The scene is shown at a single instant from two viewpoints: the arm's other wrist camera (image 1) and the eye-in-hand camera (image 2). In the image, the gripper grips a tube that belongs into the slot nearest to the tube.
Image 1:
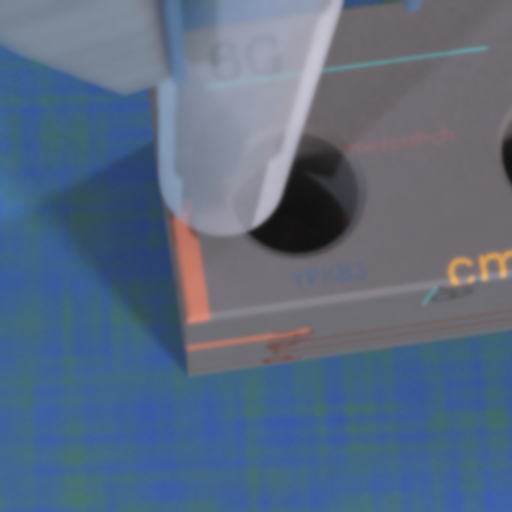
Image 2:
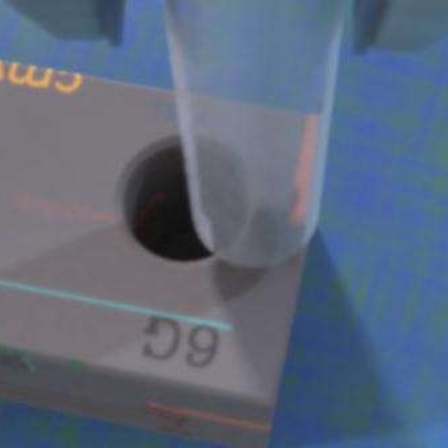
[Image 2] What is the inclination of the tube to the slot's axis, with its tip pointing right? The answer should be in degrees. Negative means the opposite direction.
1.4

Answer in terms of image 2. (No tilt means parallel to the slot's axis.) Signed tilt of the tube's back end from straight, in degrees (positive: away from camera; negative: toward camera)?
+2.0°

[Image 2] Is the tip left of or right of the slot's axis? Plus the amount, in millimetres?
right, 8.5 mm

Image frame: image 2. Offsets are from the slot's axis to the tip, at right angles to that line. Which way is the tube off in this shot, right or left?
It's off to the right.

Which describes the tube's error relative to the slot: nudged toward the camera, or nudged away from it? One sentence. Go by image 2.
It's nudged toward the camera.

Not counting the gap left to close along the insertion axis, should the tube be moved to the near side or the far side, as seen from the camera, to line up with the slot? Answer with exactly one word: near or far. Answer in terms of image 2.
far

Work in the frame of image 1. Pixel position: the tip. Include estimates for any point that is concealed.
(221, 178)

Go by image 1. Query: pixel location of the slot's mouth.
(295, 189)

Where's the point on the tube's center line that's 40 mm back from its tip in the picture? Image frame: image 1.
(246, 8)

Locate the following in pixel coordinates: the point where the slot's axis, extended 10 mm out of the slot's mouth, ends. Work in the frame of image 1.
(303, 157)

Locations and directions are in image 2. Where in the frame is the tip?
(255, 212)

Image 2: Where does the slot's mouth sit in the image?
(185, 199)

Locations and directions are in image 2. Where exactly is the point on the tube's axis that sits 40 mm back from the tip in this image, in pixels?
(253, 13)

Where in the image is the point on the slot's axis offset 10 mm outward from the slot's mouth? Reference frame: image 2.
(181, 165)

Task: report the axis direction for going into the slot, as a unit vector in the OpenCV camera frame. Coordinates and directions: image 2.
[0.05, 0.22, 0.97]

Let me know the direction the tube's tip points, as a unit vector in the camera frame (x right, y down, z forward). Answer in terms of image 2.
[0.07, 0.26, 0.96]

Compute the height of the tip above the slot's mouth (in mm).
3.6 mm

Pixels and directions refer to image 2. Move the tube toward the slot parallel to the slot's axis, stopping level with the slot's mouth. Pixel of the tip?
(255, 223)

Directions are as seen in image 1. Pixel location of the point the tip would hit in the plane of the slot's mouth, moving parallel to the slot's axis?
(220, 189)
